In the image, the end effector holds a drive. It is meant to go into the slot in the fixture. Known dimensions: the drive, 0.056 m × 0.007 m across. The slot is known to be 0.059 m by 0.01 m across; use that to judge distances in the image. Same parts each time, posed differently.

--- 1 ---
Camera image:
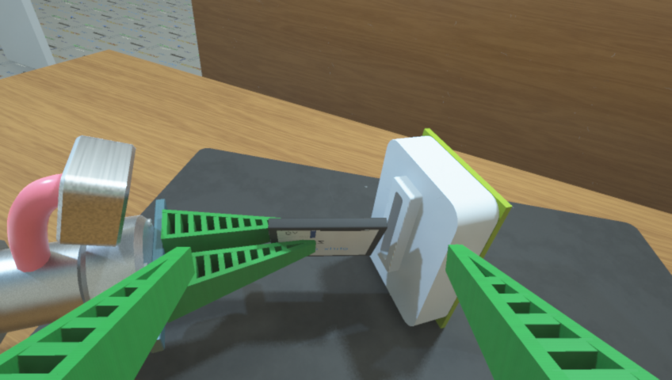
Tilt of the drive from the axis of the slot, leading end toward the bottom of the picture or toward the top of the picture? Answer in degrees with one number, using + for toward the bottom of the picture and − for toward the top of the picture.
10.1
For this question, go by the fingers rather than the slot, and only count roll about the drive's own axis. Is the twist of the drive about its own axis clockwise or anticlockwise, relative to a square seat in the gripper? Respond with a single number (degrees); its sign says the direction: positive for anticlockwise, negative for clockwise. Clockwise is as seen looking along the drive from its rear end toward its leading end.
-22.5
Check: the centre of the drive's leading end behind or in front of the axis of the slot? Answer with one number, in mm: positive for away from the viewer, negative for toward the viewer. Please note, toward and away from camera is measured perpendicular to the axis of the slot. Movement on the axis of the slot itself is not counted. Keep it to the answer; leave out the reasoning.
1.6
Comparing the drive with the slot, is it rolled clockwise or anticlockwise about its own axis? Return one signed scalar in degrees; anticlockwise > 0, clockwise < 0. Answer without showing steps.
-22.7
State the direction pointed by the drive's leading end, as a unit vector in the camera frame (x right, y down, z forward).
[0.99, 0.01, 0.11]

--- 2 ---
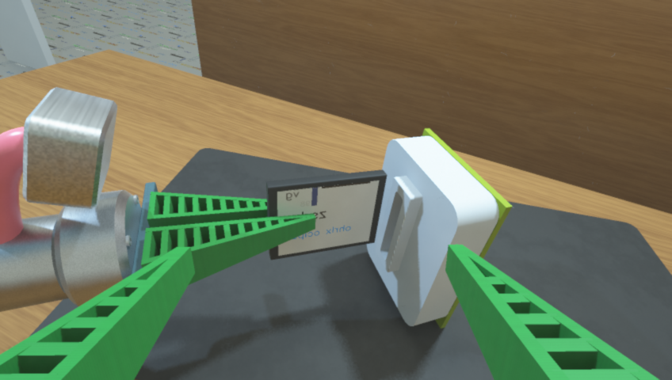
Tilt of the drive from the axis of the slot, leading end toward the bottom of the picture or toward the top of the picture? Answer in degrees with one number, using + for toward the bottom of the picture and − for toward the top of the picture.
1.6
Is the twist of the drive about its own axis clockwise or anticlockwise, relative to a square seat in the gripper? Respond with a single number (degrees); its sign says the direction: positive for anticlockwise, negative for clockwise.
0.0
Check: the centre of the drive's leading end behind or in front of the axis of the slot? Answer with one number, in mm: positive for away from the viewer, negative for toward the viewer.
-9.9
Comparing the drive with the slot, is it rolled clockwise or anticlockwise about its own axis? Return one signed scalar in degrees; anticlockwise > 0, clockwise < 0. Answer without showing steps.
5.0
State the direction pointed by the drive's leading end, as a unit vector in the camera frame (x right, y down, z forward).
[0.95, -0.11, 0.29]
